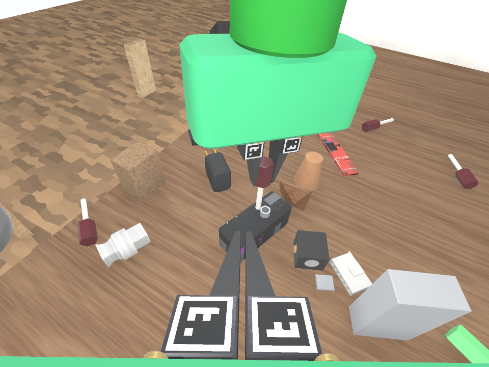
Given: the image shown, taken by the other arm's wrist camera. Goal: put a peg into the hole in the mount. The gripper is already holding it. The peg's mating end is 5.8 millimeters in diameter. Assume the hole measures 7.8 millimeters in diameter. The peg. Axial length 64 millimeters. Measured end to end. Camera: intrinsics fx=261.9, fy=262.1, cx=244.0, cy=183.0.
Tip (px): (258, 207)
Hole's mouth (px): (265, 209)
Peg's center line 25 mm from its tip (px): (260, 191)
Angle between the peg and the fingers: 0°
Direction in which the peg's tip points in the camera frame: [-0.06, 0.73, 0.68]
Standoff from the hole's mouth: 0.4 mm
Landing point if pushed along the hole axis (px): (257, 207)

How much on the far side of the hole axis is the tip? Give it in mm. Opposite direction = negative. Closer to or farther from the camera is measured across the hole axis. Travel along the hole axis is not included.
1.0

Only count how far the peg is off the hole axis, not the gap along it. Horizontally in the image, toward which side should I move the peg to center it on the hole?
The right.

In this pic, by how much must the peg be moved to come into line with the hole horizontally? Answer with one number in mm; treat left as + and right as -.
-8.4 mm

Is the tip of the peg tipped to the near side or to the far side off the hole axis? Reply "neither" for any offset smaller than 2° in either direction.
Near side
